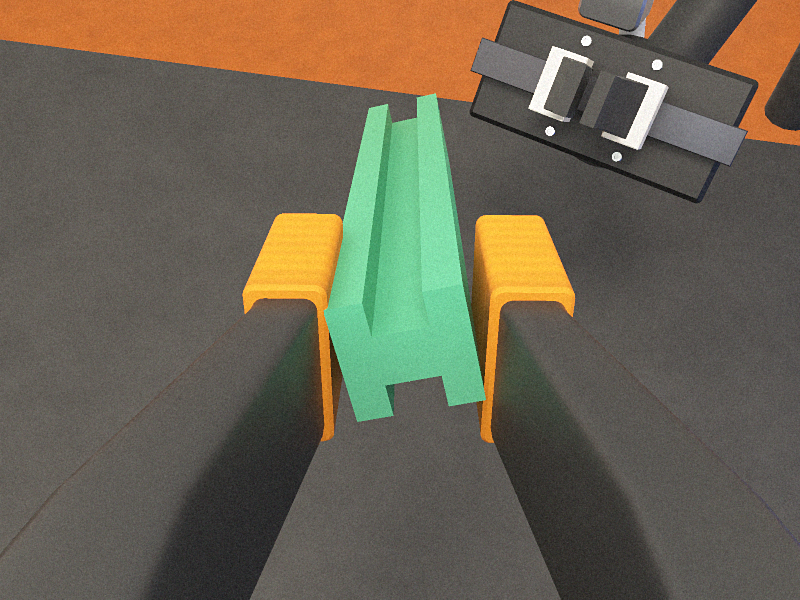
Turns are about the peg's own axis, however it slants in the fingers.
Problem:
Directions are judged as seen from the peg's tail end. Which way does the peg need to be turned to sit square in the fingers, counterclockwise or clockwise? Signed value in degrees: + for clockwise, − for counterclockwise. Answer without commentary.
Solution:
12.6
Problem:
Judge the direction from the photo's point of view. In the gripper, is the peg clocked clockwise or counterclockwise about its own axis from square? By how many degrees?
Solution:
counterclockwise, 12.6°
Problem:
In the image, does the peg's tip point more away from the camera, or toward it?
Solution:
away
